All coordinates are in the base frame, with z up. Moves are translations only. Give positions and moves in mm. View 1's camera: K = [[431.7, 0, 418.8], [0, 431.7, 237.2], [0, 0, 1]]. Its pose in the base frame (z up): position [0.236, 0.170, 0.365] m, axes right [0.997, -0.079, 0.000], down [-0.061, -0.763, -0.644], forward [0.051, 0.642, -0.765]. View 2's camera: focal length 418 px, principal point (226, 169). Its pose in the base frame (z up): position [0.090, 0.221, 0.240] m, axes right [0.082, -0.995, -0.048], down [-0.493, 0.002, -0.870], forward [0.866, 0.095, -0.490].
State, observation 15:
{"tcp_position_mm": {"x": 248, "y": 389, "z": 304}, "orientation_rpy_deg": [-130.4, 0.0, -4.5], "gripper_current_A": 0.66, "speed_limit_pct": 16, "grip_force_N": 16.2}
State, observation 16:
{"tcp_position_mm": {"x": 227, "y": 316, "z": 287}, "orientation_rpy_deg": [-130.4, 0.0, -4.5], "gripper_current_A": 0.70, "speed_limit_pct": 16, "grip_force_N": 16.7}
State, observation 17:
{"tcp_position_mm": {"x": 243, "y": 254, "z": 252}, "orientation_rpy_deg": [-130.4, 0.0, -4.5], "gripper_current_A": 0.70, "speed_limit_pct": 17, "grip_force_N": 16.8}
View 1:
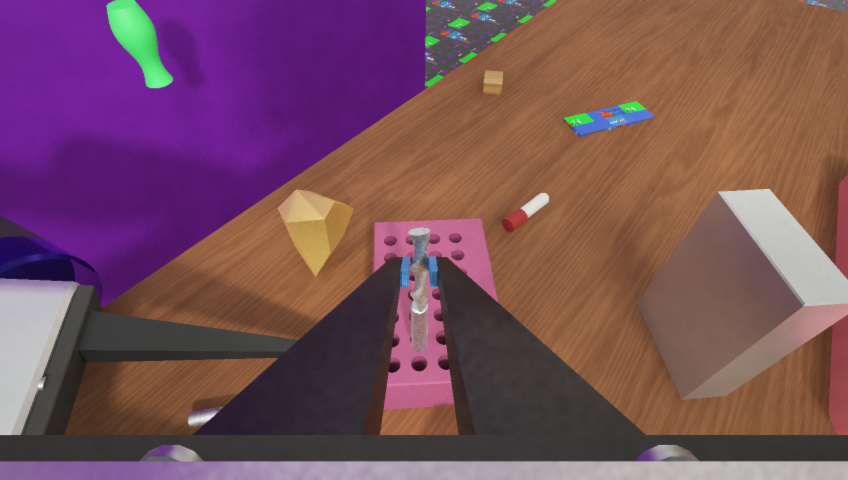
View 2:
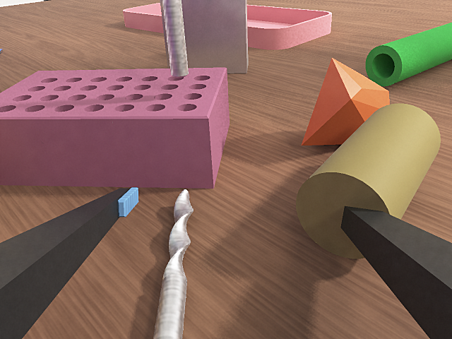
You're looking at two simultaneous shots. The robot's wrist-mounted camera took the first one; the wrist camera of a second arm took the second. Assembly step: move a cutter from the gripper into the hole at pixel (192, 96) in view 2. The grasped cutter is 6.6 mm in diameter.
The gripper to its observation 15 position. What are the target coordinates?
{"x": 248, "y": 389, "z": 304}

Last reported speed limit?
17%

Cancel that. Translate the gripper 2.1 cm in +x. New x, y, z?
{"x": 264, "y": 254, "z": 252}
